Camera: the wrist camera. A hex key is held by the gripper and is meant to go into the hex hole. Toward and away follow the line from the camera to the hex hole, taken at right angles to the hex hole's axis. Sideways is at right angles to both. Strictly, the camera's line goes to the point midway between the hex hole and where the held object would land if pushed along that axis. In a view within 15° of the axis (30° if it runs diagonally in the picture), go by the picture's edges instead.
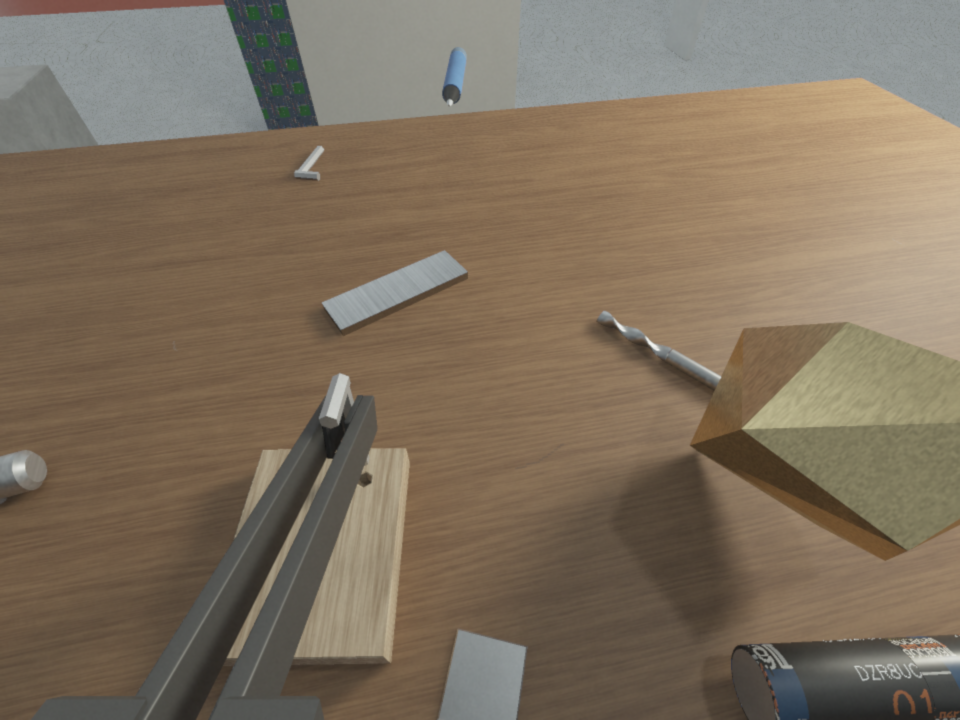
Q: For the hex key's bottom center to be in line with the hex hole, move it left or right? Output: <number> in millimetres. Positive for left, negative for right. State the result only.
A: 1.7
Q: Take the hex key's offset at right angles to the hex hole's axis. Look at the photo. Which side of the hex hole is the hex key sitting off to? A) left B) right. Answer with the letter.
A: B
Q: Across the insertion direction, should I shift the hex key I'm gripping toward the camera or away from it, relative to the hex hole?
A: I should shift it toward the camera.
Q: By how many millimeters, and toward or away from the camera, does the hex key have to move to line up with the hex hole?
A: 3.2 mm toward the camera.
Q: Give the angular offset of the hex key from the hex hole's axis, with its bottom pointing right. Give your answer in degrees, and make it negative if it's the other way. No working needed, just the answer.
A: -3
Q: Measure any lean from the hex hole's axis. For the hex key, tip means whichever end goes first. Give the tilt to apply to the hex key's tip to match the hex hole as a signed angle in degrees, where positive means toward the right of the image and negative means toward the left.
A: +3°
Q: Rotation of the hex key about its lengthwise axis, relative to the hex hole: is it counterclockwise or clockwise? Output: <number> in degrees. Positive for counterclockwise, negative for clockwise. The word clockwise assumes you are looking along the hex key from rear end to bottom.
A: -1
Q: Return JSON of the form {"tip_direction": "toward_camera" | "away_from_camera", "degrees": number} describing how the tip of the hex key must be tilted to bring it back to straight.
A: {"tip_direction": "away_from_camera", "degrees": 6}
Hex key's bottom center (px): (362, 461)
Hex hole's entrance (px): (364, 479)
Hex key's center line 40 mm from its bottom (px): (337, 381)
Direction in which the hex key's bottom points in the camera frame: [0.00, 0.73, 0.69]
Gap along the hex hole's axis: 6.3 mm
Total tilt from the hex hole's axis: 7 deg
